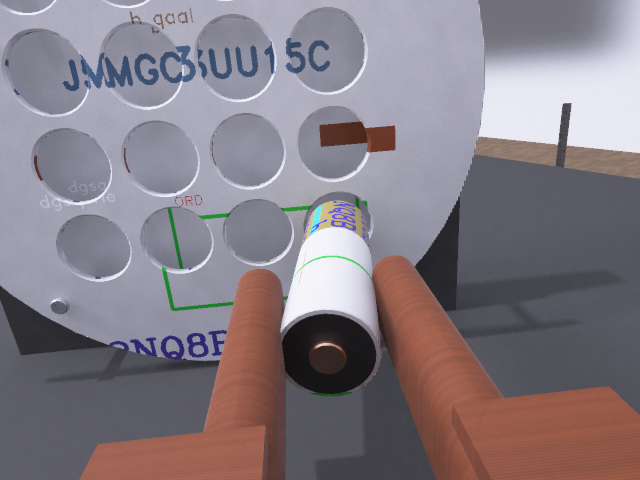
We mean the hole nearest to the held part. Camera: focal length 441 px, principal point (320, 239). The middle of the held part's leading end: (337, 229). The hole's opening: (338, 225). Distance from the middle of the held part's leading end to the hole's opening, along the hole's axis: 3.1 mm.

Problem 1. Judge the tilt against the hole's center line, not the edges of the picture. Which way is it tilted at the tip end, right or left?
right

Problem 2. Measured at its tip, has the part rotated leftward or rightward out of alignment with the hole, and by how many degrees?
Rightward, 8°

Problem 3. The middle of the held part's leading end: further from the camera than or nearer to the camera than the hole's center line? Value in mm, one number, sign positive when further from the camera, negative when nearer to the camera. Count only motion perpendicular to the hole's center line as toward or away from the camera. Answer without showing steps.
0.0

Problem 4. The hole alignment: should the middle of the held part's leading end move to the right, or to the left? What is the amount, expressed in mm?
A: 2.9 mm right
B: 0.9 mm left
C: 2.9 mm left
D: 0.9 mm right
D

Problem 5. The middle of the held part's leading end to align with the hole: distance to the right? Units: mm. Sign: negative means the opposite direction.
0.9

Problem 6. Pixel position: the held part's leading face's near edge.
(327, 201)

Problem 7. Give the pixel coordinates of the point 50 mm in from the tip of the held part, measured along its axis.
(331, 303)

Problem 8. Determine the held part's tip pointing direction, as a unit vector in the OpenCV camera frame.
[0.06, -0.37, 0.93]

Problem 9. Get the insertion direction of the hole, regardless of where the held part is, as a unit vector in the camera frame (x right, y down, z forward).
[-0.07, -0.35, 0.93]

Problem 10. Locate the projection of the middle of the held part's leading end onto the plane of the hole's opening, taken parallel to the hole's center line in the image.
(336, 226)

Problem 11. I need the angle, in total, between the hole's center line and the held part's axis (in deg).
8°
